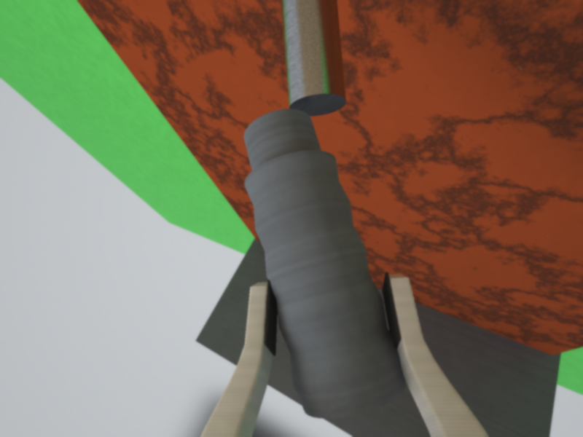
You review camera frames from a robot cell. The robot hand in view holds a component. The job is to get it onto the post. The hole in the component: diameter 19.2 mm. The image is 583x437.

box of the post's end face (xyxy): [289, 93, 346, 116]
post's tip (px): (317, 105)

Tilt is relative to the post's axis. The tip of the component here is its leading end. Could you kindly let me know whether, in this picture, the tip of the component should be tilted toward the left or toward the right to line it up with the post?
The tip should be tilted toward the right.
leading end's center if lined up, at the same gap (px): (318, 123)

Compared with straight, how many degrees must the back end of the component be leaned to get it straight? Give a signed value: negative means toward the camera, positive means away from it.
+13°
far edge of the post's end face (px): (316, 115)
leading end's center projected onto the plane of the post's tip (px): (276, 114)
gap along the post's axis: 5.7 mm

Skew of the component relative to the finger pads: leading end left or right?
left

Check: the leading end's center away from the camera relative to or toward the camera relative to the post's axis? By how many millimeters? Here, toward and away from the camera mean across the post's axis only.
4.0 mm away

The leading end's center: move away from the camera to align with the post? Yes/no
no

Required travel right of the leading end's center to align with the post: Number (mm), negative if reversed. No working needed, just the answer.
+14.0

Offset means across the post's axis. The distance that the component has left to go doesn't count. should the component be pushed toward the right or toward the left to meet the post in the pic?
toward the right
